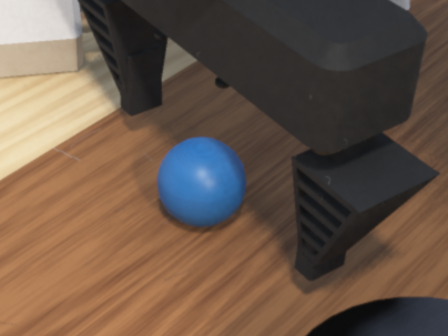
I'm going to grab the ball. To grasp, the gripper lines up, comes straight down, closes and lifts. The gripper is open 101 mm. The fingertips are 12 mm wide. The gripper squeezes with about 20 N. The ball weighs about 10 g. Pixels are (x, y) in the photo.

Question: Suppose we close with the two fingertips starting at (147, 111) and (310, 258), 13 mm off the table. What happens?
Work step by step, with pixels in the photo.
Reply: Way in: clear.
The fingers overlap it by 18 mm from their tips.
Width at the pads: 30 mm
Once gripped, the pads press on it about 10° from head-on.
Weight: about 10 g
Center of mass: (201, 182), 9 mm horizontally from the middle of where it's gripped
The pads can hold that.
Answer: It's held firmly, and lifts cleanly.
